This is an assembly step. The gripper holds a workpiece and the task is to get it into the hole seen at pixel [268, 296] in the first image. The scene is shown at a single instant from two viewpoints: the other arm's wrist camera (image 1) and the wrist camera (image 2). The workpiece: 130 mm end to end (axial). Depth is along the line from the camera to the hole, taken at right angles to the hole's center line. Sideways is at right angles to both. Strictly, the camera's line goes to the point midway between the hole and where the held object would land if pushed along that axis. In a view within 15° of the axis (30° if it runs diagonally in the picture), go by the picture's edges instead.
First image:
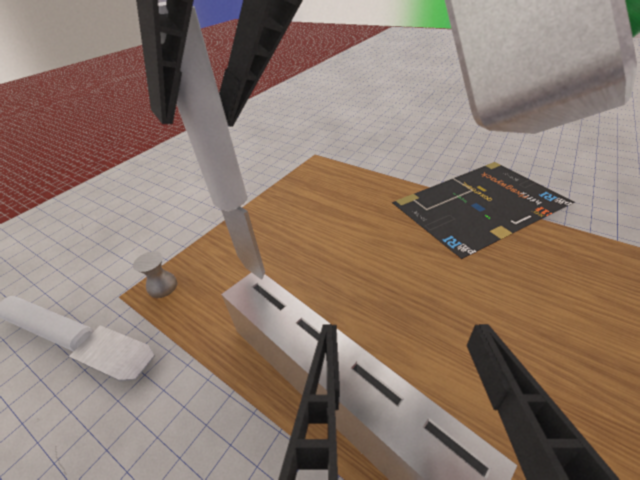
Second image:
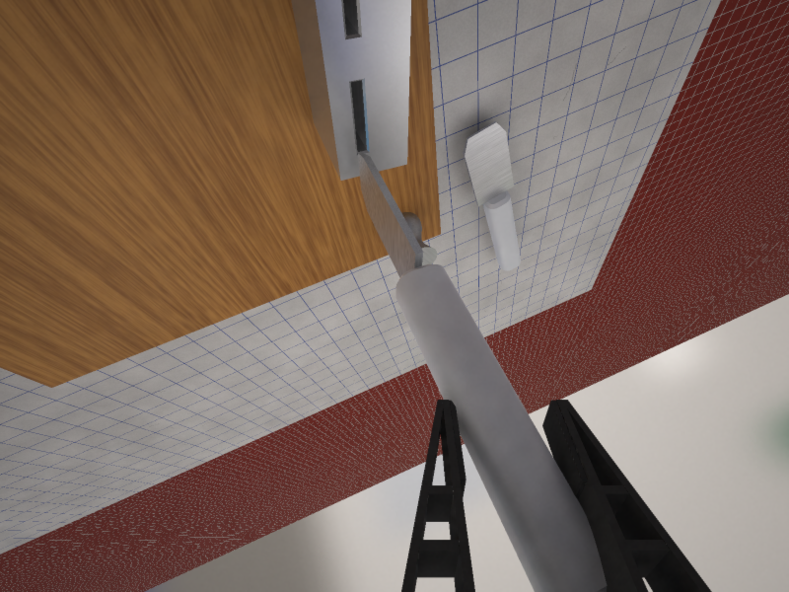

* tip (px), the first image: (253, 273)
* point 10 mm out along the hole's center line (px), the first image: (265, 284)
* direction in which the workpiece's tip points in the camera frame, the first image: [0.09, 0.75, 0.66]
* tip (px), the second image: (361, 171)
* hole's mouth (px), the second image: (360, 119)
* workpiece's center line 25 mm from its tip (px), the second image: (386, 220)
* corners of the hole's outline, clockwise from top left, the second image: (351, 83), (362, 81), (367, 151), (358, 153)
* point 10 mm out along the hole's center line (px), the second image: (370, 136)
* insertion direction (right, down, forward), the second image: [-0.36, -0.77, 0.53]
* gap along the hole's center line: 6.0 mm
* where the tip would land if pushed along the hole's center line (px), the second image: (355, 161)
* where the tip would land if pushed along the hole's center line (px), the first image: (255, 279)
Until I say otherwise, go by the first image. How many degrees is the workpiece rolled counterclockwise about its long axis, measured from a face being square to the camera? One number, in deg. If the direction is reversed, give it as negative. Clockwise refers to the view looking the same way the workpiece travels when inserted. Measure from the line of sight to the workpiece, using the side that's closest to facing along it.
+26
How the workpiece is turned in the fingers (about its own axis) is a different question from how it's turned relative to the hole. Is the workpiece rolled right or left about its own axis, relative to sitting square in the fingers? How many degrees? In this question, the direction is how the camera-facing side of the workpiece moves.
1° left
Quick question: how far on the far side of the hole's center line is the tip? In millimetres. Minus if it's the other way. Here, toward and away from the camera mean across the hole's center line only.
+14.8
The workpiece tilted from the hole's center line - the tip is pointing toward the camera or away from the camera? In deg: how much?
1° toward
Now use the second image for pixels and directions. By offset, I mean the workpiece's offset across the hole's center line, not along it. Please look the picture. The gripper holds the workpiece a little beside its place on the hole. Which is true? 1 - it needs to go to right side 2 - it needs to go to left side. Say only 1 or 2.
1
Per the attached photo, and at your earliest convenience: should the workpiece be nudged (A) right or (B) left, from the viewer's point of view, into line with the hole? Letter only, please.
A
